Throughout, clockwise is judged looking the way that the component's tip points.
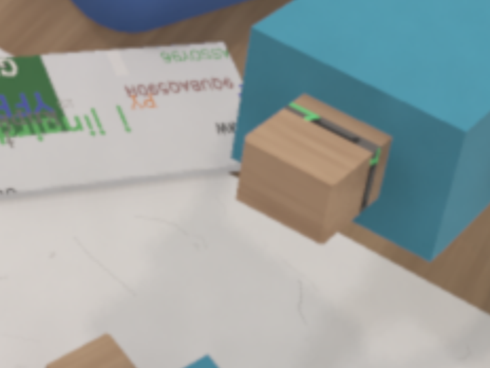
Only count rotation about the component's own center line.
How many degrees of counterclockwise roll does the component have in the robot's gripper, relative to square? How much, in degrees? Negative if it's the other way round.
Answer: -22
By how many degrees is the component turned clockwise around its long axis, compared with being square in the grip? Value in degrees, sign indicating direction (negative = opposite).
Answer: 22
